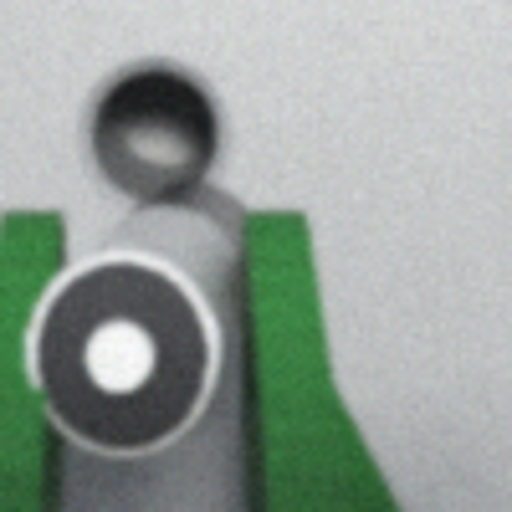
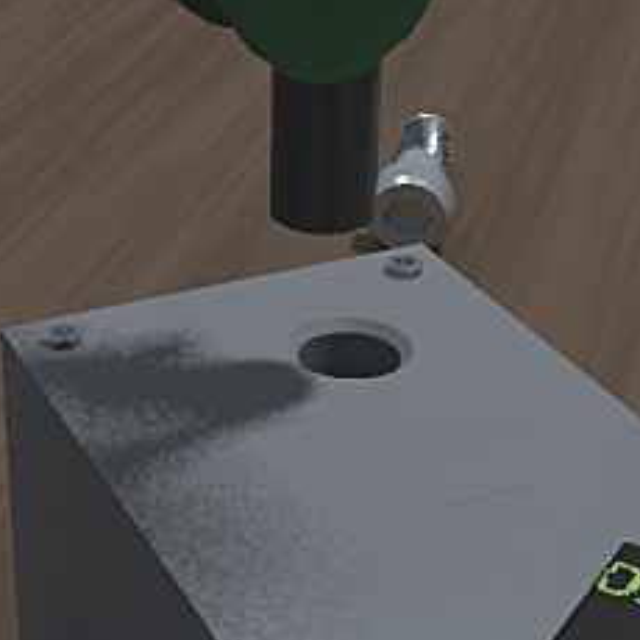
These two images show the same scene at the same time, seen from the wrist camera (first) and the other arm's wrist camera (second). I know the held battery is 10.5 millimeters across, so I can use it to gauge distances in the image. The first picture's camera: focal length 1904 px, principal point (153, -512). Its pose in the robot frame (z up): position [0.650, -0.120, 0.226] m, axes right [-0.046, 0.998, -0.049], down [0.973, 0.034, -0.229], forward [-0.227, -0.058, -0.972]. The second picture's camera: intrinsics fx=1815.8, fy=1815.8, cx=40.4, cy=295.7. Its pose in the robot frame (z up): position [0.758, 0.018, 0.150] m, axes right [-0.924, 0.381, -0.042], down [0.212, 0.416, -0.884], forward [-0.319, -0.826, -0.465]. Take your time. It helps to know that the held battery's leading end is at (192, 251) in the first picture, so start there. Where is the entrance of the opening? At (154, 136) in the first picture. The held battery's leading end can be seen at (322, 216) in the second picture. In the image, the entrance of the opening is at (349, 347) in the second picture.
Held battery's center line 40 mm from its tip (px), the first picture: (130, 341)
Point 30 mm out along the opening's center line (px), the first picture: (134, 180)
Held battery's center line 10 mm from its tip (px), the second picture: (325, 121)
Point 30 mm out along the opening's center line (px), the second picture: (360, 84)
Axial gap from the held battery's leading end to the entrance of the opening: 18.5 mm
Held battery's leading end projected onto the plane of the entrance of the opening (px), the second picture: (317, 377)
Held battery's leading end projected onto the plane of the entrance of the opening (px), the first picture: (198, 216)
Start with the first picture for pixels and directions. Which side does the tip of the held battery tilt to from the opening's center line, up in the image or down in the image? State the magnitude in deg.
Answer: Down, 2 deg
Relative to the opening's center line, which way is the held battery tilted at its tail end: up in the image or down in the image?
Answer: Up
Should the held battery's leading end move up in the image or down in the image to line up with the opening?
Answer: Up
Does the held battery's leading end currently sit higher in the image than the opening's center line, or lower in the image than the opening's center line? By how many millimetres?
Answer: Lower, 6.5 mm
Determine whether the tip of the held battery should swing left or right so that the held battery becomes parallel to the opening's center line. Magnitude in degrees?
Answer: Left, 3 deg
